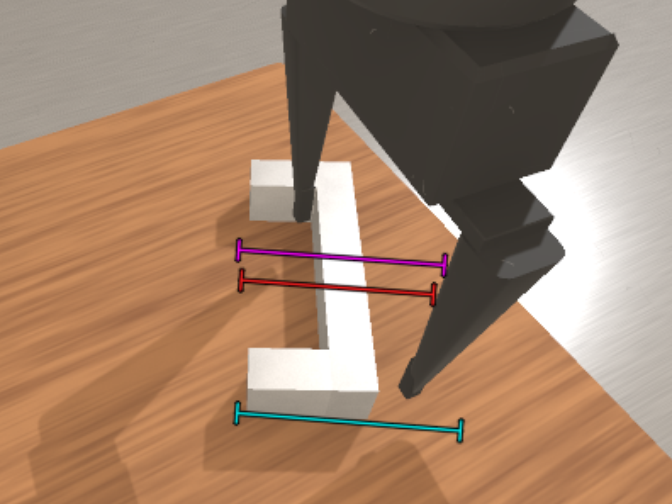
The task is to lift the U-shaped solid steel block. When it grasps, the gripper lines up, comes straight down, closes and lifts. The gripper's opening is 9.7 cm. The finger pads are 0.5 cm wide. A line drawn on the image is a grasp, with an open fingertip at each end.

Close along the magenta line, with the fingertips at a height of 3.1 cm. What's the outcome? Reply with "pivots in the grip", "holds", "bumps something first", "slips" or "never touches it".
never touches it
